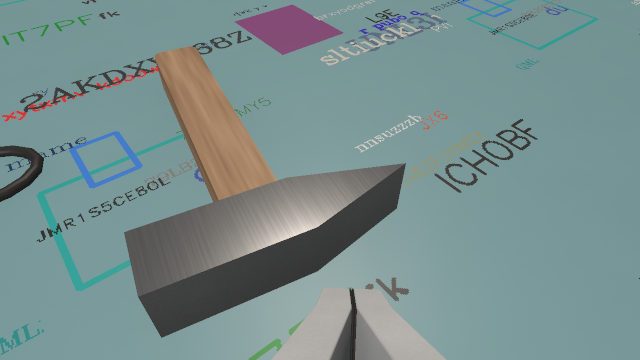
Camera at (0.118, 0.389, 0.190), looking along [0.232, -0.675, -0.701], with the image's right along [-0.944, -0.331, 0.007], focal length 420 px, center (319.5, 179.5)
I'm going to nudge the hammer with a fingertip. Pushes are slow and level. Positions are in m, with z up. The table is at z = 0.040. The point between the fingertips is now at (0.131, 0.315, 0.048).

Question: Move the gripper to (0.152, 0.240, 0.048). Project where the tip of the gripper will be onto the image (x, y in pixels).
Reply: (353, 169)

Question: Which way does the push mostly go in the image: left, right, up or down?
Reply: up

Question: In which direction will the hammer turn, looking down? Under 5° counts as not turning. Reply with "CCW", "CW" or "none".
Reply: CCW

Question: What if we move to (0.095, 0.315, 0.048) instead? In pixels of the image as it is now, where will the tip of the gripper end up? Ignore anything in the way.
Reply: (450, 346)

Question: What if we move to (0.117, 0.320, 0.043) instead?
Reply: (383, 345)

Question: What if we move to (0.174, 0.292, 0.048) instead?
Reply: (268, 235)

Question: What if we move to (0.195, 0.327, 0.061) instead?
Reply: (171, 269)
